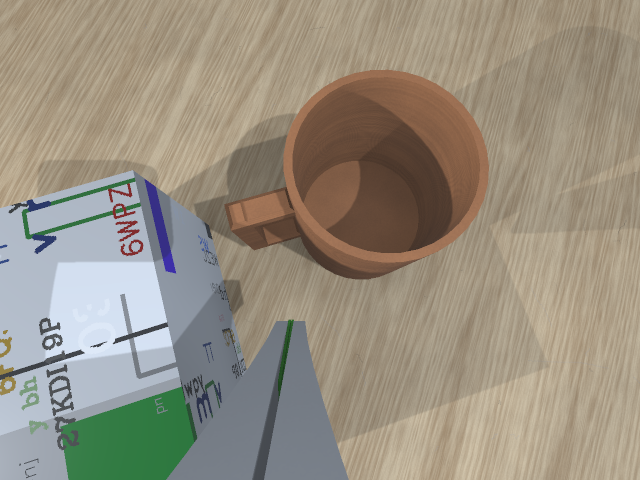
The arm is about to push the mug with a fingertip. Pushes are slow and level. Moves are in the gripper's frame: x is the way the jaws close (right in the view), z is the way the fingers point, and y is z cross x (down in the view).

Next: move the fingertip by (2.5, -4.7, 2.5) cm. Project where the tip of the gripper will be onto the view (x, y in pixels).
(356, 198)

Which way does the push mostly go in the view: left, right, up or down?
up

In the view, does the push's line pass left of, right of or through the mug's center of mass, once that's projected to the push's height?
Through it

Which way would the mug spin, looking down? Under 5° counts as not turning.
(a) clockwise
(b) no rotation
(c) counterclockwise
b

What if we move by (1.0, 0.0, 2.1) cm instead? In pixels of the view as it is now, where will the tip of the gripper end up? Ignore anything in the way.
(317, 307)

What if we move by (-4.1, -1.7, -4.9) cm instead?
(84, 391)
